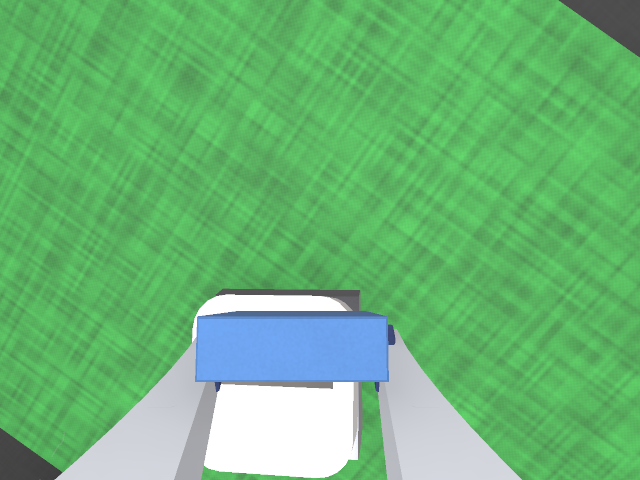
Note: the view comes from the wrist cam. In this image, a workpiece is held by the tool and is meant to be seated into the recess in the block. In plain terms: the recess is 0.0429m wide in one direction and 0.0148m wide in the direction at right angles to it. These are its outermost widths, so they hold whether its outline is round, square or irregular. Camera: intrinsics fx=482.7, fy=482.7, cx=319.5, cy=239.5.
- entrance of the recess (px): (271, 364)
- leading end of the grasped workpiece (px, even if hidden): (301, 332)
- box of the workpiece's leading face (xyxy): [239, 312, 363, 352]
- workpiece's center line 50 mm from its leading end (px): (293, 346)
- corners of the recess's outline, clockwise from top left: (212, 340), (333, 343), (332, 388), (210, 383)
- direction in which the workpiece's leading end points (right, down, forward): [0.00, 0.12, 0.99]
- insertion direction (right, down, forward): [0.15, 0.13, 0.98]
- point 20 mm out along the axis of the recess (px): (255, 372)
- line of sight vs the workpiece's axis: 4 degrees
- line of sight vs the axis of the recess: 16 degrees
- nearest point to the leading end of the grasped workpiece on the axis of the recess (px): (267, 365)
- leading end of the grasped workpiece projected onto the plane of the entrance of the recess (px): (304, 331)
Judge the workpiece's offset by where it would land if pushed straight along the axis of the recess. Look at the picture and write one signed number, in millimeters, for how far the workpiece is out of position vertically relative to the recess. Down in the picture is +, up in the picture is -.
-11.2 mm
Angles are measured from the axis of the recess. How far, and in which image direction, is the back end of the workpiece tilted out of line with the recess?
8° to the right
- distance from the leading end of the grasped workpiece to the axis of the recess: 16.1 mm
